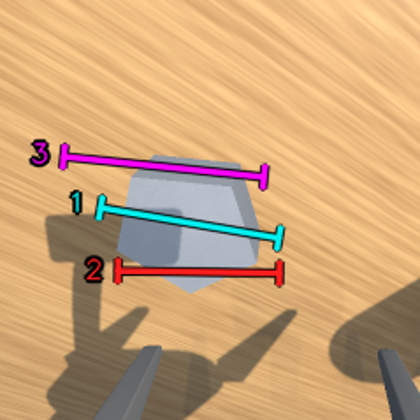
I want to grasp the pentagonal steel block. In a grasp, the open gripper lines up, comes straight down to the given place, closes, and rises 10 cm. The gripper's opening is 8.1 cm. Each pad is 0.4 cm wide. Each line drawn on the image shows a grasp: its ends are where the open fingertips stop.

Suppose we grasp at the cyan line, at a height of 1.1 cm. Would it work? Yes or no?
Yes
